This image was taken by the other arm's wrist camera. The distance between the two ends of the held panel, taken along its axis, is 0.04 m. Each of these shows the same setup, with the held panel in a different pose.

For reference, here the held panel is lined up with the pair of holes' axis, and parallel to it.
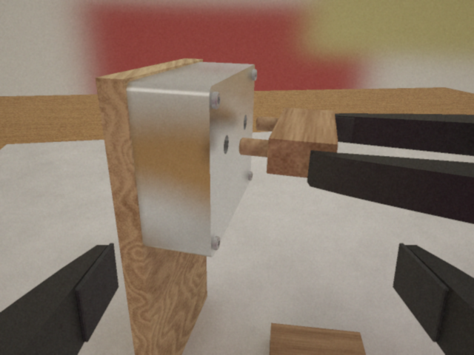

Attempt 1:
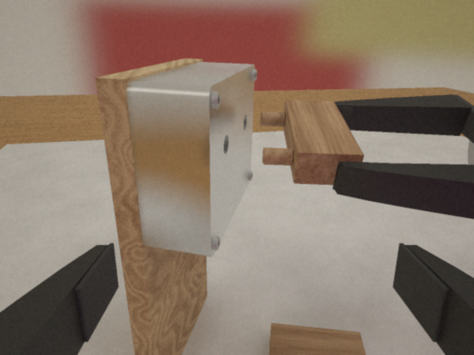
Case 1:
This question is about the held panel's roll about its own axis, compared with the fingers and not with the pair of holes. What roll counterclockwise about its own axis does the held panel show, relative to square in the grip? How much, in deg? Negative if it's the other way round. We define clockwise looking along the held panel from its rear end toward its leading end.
0
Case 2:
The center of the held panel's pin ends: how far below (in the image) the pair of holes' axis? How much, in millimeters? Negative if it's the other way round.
+0.5
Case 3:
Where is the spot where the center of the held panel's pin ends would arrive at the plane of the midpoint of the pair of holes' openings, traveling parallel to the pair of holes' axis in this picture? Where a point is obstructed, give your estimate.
(236,133)
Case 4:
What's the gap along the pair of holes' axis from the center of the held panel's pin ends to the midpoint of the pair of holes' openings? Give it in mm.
12.4 mm

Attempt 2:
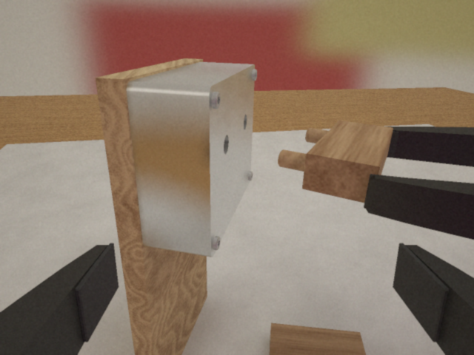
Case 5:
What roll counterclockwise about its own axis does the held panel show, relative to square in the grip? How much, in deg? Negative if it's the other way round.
0
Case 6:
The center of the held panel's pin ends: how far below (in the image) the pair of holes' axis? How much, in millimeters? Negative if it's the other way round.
+3.7
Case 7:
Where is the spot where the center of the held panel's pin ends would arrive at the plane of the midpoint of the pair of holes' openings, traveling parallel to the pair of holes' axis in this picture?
(236,139)
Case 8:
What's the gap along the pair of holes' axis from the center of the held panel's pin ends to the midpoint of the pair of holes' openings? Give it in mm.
29.1 mm

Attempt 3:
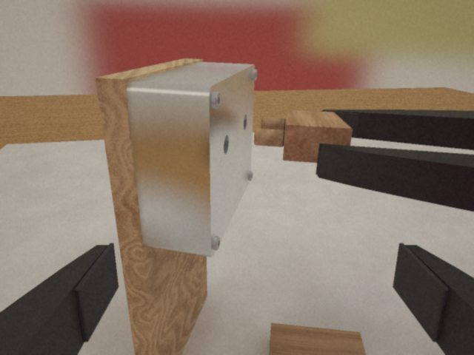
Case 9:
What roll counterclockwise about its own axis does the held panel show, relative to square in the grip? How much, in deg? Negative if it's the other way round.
-6
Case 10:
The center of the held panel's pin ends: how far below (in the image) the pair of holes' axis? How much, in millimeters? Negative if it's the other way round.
-2.2
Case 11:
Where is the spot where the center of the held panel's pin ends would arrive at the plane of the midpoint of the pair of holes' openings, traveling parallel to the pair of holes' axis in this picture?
(239,128)
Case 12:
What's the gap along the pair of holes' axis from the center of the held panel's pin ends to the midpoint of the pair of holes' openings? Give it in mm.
9.8 mm

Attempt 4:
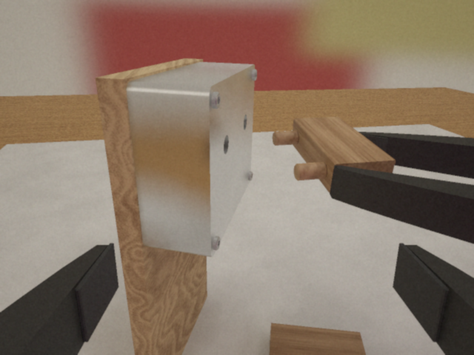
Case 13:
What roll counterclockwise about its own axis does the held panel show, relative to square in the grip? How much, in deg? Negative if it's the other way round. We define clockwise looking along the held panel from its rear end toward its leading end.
+5
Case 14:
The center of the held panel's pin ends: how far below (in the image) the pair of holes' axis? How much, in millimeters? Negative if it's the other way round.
+8.4
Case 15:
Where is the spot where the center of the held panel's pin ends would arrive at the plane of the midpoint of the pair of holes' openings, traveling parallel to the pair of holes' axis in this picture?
(236,149)
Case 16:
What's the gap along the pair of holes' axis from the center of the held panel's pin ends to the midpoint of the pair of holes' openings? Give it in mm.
23.9 mm

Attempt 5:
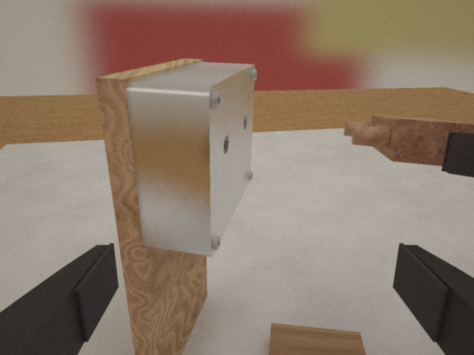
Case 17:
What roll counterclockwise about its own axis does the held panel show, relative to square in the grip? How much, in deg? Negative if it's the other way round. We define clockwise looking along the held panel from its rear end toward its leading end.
0
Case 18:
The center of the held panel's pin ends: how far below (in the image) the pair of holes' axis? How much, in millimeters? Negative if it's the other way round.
-4.8
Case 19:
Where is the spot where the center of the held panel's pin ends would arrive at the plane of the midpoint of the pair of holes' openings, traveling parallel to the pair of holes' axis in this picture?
(235,122)
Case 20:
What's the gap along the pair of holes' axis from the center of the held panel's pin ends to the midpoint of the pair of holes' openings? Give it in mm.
52.1 mm

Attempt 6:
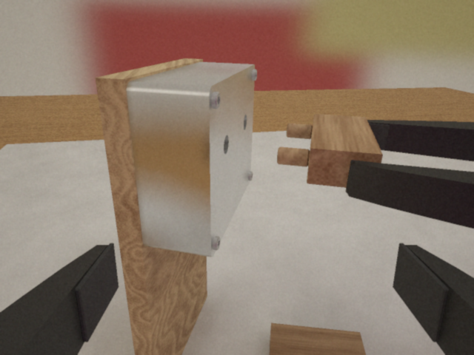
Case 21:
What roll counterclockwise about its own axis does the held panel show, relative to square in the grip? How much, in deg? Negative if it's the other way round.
0
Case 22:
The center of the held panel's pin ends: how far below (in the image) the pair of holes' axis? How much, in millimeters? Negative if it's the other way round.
+2.5
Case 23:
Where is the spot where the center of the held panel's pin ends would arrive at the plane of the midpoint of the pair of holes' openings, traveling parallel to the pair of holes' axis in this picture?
(236,137)
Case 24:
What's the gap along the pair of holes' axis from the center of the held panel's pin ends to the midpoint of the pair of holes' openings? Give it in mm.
23.1 mm

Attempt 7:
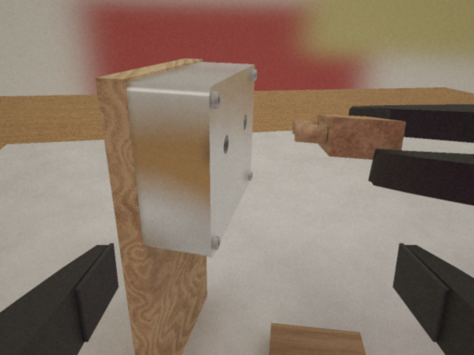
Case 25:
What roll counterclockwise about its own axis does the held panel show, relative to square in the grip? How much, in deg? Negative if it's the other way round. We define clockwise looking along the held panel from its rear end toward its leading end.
-14
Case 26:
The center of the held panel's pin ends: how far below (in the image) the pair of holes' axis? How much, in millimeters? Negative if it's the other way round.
-3.7
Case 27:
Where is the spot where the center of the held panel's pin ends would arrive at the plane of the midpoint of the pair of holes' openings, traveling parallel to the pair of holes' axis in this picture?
(237,124)
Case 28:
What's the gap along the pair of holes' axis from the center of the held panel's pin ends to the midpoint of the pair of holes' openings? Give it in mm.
27.6 mm
